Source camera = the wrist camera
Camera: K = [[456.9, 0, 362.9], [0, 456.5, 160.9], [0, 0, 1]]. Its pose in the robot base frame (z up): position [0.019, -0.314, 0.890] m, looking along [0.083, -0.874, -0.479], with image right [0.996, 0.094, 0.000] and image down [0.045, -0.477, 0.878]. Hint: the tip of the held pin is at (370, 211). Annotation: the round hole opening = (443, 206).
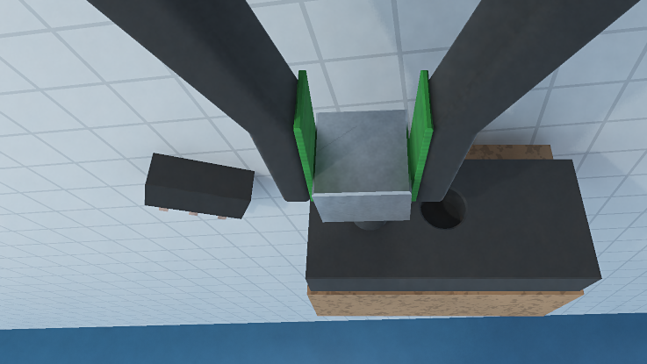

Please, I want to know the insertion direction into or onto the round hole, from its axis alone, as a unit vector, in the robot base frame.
[0.09, -1.00, 0.00]

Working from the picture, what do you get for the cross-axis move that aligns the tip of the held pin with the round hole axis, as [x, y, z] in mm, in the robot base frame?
[21.5, 2.0, -2.3]

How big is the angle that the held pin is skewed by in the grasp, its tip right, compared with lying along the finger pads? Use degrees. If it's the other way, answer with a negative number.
+4

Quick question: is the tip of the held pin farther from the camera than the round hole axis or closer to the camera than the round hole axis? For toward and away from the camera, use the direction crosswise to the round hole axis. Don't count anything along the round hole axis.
closer

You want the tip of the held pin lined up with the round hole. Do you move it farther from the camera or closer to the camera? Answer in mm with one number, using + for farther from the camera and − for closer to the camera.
+7.5

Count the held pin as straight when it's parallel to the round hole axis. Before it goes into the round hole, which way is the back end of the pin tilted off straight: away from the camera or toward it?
The back end is tilted 3° toward the camera.

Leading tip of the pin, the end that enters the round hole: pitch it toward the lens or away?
Toward the lens

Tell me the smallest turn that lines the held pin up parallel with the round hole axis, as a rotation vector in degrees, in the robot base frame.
[-2, 0, -4]

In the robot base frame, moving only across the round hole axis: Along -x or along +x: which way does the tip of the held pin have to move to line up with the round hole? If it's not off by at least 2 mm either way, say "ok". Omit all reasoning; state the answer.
+x

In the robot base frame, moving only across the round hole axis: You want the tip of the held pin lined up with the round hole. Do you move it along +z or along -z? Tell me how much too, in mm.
-z, 2.3 mm

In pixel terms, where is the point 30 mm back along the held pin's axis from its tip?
(363, 166)

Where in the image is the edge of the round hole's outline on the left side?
(421, 201)

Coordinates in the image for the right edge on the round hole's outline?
(465, 211)

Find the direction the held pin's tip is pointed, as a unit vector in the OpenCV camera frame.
[0.06, 0.45, 0.89]

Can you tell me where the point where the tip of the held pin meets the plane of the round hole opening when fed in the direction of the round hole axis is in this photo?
(370, 214)

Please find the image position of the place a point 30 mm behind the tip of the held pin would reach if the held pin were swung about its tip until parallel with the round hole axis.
(371, 162)
